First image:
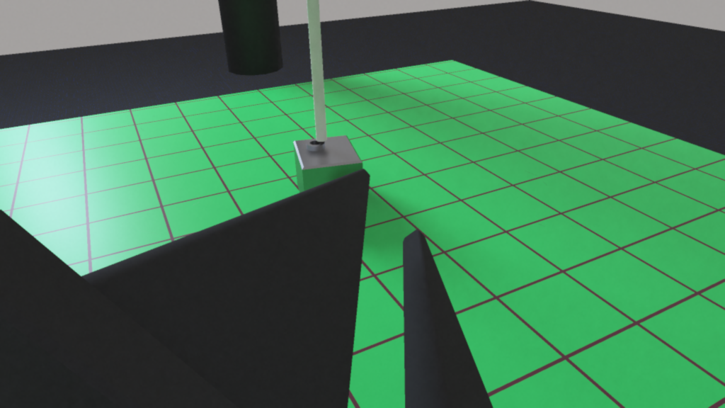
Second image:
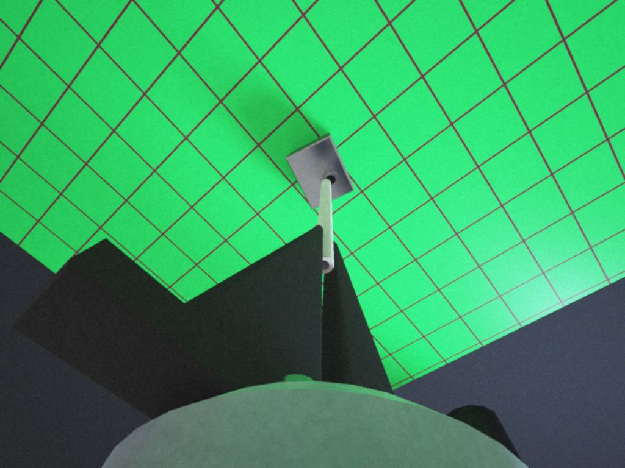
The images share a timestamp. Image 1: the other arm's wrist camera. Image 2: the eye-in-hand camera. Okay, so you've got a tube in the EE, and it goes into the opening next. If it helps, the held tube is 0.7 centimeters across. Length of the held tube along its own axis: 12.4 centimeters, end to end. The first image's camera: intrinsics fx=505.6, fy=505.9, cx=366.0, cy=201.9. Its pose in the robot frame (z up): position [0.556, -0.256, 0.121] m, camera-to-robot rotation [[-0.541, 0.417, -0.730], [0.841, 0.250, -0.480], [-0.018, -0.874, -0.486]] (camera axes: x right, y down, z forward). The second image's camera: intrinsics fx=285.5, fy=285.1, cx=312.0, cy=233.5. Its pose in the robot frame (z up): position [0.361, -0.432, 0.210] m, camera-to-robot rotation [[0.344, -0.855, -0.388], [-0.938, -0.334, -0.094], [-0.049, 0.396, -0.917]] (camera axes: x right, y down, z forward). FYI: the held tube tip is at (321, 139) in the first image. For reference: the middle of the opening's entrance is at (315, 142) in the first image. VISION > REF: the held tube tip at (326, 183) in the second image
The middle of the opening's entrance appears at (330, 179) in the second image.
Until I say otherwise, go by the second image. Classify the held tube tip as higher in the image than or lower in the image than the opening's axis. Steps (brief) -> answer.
Leading end at (326, 183), opening at (330, 179)
Gap along the axis ≈ 1.2 mm
Pushed straight in, it lands at (326, 183)
Its miss has a component of 3.5 px down in the image
Scale that way ≈ 1.31 px/mm
Offset = 3.5 / 1.31 = 2.7 mm
Answer: lower
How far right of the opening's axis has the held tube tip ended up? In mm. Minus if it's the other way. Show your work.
Leading end at (326, 183), opening at (330, 179)
Gap along the axis ≈ 1.2 mm
Pushed straight in, it lands at (326, 183)
Its miss has a component of 4.5 px left
Scale that way ≈ 1.32 px/mm
Offset = 4.5 / 1.32 = 3.4 mm
Answer: -3.4
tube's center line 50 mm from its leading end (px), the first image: (316, 62)
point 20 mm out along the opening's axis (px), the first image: (313, 113)
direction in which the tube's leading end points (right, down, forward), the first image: [0.02, 0.87, 0.49]
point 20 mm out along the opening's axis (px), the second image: (331, 186)
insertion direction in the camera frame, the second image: [0.05, -0.40, 0.92]
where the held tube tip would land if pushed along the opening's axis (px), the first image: (321, 141)
